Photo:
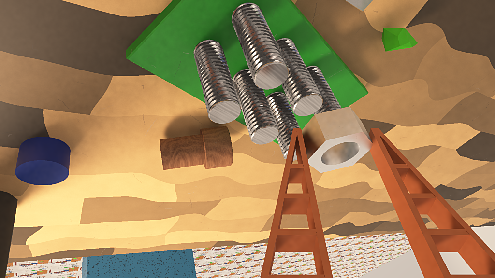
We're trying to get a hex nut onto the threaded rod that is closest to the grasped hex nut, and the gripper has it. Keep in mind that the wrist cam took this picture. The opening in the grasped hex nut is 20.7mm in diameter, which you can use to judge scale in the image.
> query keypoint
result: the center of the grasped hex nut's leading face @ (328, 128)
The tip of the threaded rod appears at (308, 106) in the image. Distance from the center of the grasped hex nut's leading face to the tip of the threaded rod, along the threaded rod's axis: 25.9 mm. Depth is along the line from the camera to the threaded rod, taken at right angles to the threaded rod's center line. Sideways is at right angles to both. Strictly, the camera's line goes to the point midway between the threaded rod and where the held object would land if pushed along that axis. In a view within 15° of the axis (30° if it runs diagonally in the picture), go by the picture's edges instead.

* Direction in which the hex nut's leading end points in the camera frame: [-0.21, -0.79, 0.58]
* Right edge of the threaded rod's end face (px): (322, 99)
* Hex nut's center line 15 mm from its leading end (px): (338, 150)
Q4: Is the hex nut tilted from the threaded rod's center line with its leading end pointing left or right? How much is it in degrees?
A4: Right, 2 degrees
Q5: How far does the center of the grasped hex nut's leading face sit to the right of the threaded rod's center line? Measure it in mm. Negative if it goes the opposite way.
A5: 4.9
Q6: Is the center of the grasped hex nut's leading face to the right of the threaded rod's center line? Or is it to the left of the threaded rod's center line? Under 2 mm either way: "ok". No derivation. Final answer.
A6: Right
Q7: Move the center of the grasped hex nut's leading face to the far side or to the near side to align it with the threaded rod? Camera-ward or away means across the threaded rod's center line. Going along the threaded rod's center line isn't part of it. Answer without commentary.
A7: Far side
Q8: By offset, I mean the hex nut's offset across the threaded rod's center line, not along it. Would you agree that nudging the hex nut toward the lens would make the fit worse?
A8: Yes
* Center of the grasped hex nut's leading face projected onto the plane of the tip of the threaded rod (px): (312, 95)
